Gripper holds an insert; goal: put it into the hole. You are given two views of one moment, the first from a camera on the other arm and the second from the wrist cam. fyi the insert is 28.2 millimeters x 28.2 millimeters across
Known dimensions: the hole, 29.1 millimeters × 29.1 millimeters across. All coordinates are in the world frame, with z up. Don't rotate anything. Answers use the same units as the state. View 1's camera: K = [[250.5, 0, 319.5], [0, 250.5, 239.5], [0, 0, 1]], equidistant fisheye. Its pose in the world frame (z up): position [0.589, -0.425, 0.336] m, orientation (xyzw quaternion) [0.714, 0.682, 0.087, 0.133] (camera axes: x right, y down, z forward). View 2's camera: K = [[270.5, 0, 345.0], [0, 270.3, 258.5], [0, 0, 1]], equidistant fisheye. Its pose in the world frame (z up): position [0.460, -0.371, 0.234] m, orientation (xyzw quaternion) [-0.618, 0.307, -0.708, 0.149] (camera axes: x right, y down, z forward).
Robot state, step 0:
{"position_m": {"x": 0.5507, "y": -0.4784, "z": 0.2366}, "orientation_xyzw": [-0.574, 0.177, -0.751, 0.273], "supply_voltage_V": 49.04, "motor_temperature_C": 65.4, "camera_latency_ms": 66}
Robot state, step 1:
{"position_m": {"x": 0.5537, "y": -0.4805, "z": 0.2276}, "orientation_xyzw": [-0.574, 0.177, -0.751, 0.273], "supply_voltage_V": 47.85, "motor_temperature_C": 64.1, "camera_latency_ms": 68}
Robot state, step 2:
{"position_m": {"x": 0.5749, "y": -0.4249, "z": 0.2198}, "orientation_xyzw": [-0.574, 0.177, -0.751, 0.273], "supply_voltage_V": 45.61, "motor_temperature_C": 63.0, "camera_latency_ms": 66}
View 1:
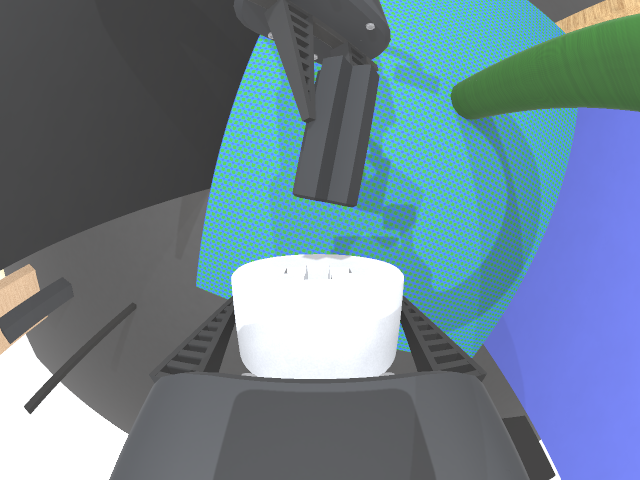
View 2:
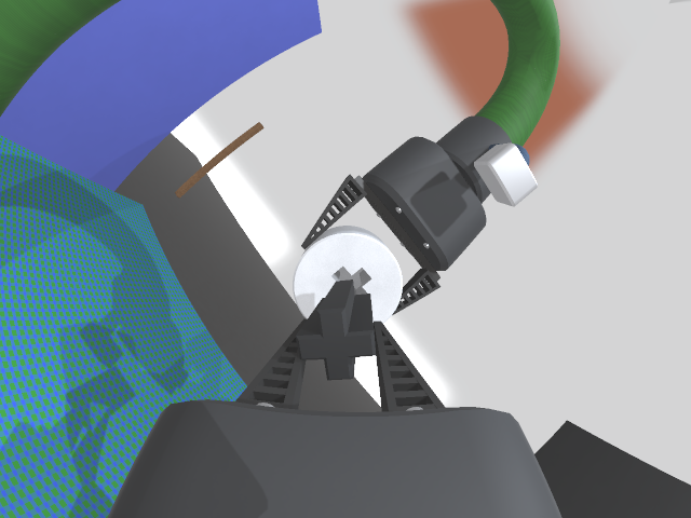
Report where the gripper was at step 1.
{"x": 0.5537, "y": -0.4805, "z": 0.2276}

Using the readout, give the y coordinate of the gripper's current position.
-0.4249
